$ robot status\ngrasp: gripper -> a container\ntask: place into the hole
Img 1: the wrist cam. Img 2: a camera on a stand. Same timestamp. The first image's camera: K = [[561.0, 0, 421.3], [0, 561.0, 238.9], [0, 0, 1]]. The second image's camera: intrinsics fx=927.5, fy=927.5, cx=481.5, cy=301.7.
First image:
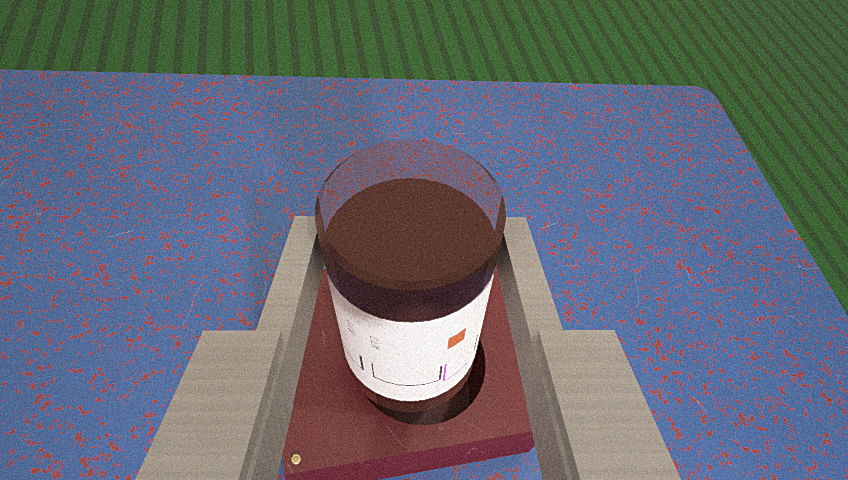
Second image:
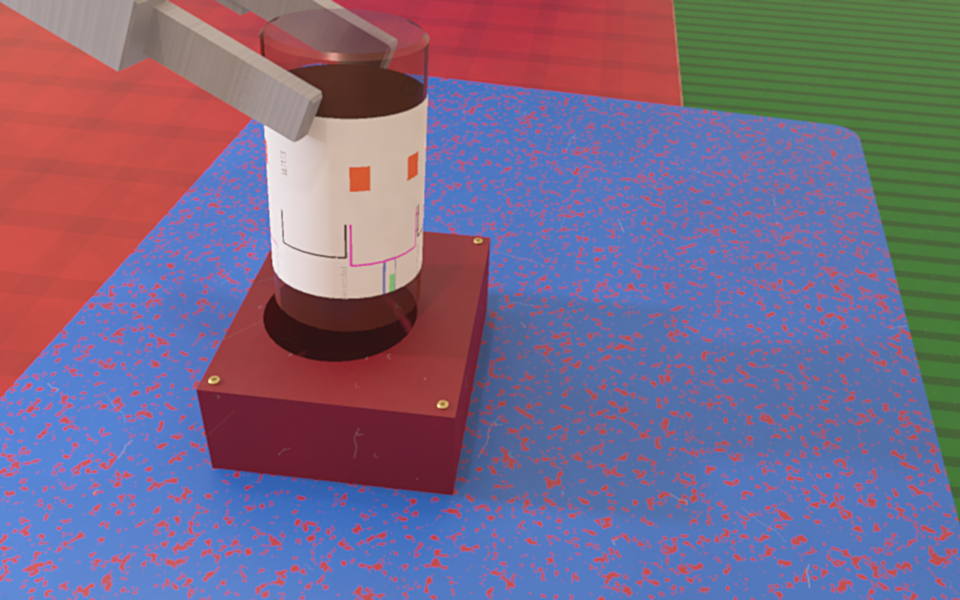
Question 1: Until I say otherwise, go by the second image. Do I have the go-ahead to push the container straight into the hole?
No. Swing the container's rear end 3° left and 5° closer to the camera, pivoting on its lower end. Shift the container 3.7 mm left and 4.4 mm closer to the camera. Then guide it straight in.
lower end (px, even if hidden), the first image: (410, 350)
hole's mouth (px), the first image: (420, 358)
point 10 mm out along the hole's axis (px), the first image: (422, 349)
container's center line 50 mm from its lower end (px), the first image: (410, 300)
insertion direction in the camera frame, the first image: [-0.12, 0.57, 0.81]
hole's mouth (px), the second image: (341, 311)
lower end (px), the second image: (348, 294)
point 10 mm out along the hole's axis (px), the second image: (339, 293)
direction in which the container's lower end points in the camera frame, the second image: [-0.07, 0.85, 0.53]
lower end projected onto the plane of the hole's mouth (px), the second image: (349, 304)
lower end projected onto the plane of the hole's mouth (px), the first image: (409, 355)

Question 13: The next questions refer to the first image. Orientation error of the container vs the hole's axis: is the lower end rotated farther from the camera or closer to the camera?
farther

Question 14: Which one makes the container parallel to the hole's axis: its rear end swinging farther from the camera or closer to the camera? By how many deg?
farther, 2°
